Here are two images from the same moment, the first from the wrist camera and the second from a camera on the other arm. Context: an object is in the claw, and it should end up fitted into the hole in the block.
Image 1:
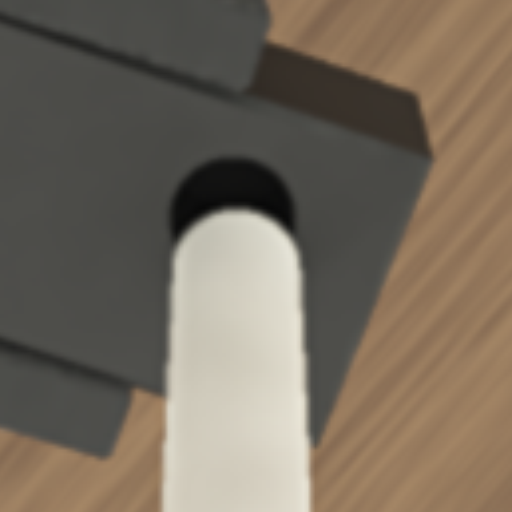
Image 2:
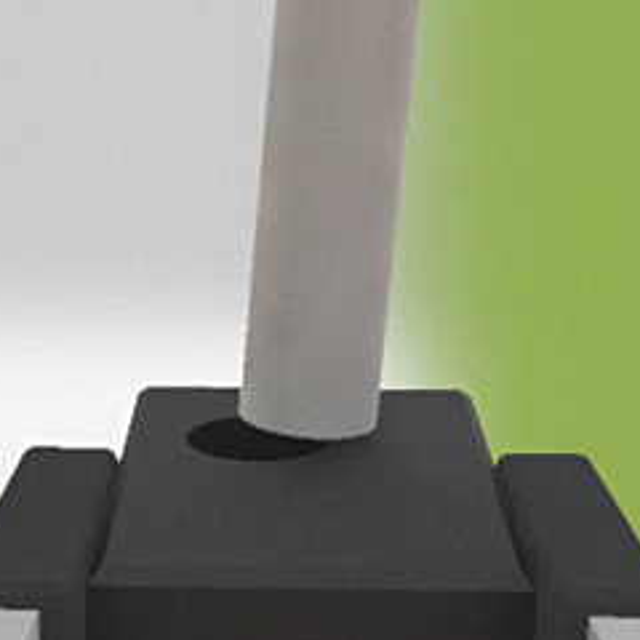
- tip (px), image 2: [307, 416]
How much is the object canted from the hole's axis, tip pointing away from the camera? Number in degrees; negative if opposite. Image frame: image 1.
-4
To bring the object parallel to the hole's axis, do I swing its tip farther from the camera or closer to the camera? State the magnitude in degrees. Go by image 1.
4° farther
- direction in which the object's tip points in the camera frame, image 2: [-0.09, 0.97, 0.22]
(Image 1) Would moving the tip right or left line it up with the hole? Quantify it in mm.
0.2 mm left
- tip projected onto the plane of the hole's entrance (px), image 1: [236, 265]
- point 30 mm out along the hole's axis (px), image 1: [236, 360]
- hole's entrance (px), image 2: [257, 438]
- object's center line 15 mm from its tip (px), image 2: [328, 205]
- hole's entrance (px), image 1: [232, 218]
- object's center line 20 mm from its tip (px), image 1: [236, 383]
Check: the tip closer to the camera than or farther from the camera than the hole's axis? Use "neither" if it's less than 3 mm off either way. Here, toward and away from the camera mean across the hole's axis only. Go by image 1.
farther
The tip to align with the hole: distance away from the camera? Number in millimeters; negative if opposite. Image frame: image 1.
-3.8
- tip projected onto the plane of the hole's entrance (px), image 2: [307, 431]
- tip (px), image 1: [236, 270]
